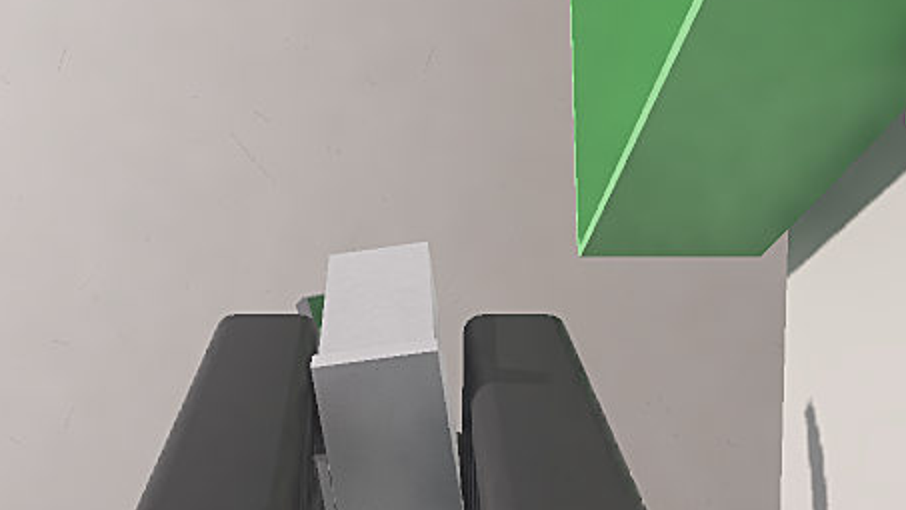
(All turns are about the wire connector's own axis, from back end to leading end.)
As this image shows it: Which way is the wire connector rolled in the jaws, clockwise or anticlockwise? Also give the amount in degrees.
anticlockwise, 9 degrees
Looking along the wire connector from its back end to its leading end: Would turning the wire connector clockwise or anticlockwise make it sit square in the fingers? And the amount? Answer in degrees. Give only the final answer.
clockwise, 9 degrees
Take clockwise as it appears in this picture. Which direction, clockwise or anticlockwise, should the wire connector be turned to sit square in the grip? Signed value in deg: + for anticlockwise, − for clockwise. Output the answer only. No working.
-9
